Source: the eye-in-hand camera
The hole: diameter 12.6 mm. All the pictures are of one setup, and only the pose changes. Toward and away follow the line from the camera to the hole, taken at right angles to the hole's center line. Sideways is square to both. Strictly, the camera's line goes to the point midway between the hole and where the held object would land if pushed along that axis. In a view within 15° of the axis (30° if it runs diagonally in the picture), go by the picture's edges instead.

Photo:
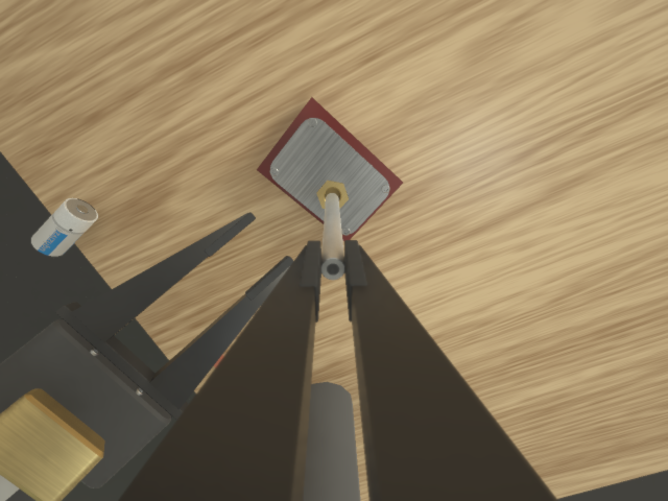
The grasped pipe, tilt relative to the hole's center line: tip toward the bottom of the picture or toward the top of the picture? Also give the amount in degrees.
0°

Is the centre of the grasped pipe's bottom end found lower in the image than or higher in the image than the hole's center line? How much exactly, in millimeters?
higher, 1 mm
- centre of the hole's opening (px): x=332, y=196

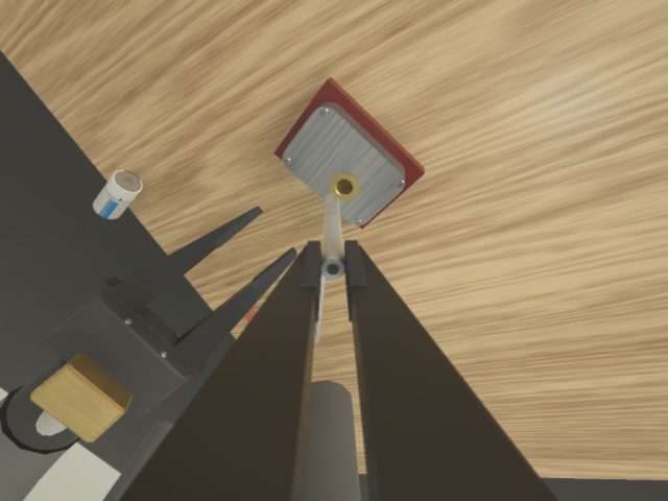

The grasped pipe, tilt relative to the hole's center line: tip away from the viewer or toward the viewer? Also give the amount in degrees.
away, 16°

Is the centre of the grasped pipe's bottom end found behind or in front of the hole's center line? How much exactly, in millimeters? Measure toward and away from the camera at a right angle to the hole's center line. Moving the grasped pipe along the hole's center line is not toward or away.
behind, 6 mm
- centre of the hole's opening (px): x=344, y=187

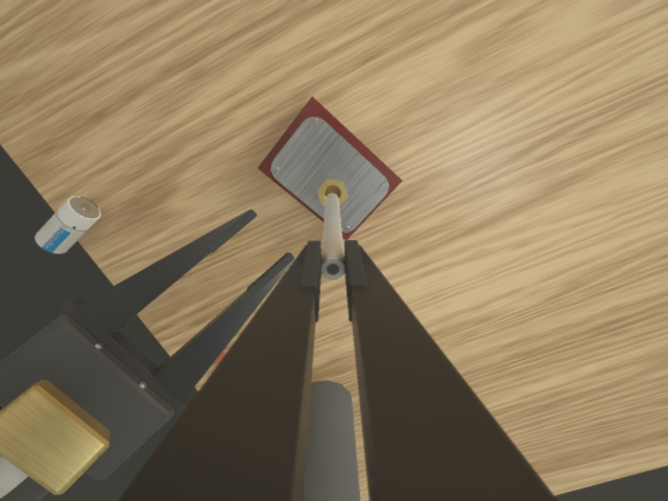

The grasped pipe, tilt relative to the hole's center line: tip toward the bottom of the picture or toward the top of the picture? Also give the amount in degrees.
0°

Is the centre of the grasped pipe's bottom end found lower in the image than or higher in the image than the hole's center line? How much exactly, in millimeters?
0 mm
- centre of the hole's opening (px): x=332, y=193

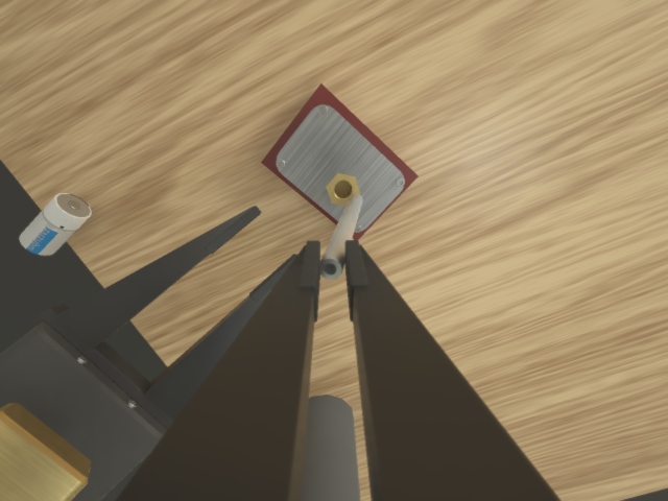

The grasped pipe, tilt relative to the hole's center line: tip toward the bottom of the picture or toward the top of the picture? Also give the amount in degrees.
up, 1°

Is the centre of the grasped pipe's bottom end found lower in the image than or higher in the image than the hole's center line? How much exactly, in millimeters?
lower, 7 mm
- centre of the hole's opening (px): x=343, y=190

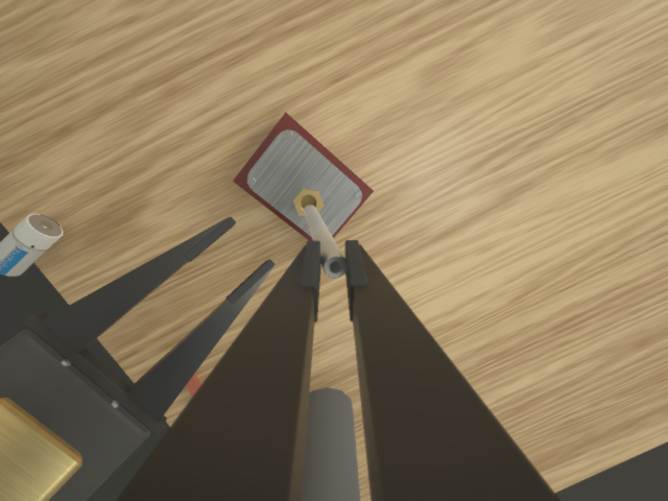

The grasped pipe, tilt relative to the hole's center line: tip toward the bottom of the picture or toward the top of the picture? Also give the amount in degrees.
up, 1°

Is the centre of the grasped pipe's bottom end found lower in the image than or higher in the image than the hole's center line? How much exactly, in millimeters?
lower, 2 mm
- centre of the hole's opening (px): x=308, y=203

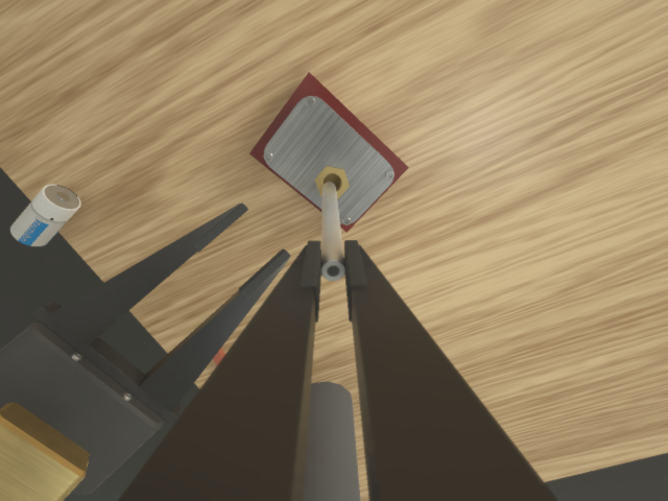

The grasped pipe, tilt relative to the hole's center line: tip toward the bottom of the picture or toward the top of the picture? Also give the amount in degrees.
0°

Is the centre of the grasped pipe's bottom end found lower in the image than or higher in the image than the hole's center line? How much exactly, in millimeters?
lower, 4 mm
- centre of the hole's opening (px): x=332, y=183

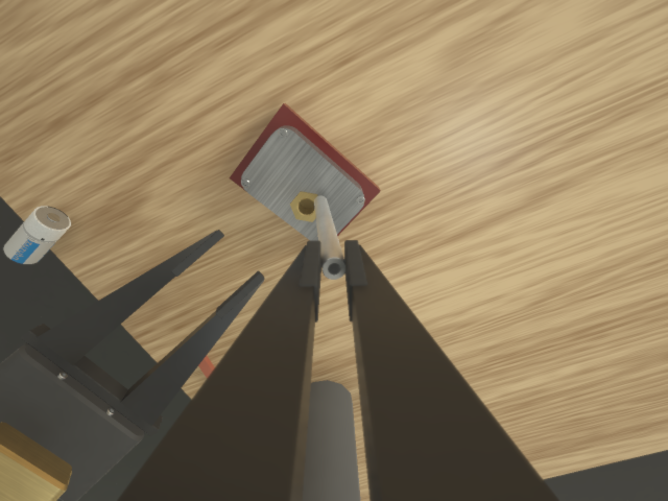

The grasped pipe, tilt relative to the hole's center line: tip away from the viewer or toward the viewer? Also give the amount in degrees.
away, 6°

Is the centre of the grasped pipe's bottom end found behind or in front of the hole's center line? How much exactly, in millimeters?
in front, 8 mm
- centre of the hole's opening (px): x=306, y=207

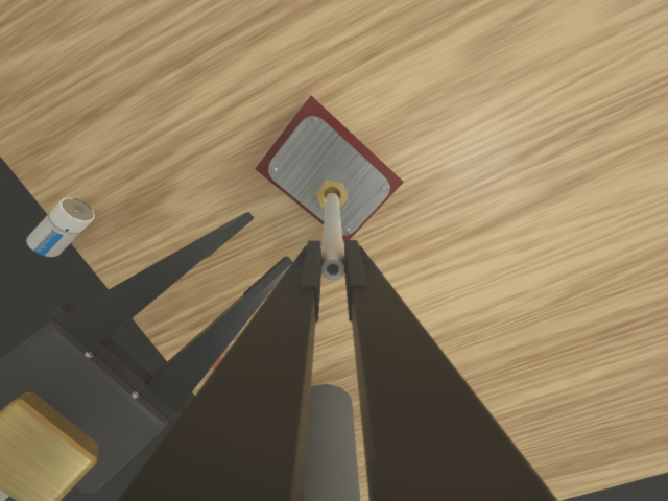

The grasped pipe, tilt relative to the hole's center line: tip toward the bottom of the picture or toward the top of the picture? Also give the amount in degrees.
0°

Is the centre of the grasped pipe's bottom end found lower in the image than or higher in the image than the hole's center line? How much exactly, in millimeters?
0 mm
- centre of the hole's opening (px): x=332, y=195
